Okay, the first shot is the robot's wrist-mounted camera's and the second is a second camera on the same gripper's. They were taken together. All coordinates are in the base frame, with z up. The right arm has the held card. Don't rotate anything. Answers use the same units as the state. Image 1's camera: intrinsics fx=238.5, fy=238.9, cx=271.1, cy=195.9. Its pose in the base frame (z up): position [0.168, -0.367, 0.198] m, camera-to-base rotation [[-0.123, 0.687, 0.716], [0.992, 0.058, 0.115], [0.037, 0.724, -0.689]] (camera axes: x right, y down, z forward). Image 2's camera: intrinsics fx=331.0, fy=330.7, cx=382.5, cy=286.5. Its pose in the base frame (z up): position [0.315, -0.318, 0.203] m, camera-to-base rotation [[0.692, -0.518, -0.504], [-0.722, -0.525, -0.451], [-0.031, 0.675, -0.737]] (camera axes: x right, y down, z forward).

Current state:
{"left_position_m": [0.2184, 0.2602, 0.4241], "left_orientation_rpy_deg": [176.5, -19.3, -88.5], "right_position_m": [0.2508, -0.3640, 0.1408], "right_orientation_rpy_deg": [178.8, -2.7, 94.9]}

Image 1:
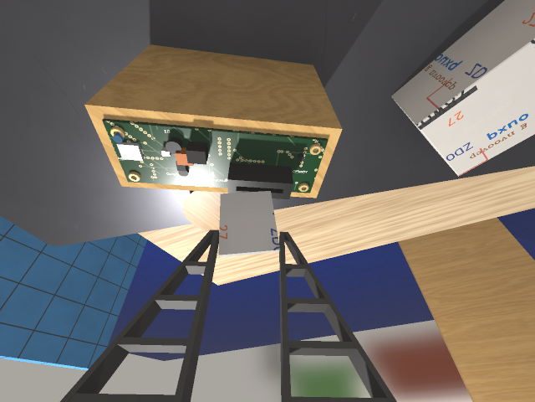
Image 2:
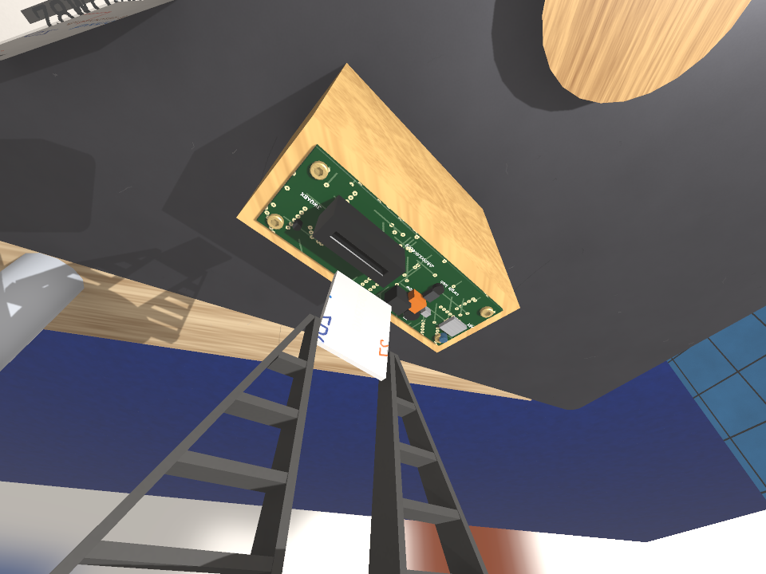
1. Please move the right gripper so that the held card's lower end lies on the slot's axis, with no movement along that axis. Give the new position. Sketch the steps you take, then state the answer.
Now at [0.2508, -0.3640, 0.1408]
Move by [0.0057, 0.0074, 0.0000]
x: 0.2508 + 0.0057 = 0.2565
y: -0.3640 + 0.0074 = -0.3566
z: 0.1408 + 0.0000 = 0.1408
Final answer: [0.2565, -0.3566, 0.1408]

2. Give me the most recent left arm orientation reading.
[176.5, -19.3, -88.5]

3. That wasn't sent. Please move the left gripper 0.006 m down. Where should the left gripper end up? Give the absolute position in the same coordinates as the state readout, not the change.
[0.2184, 0.2602, 0.4181]
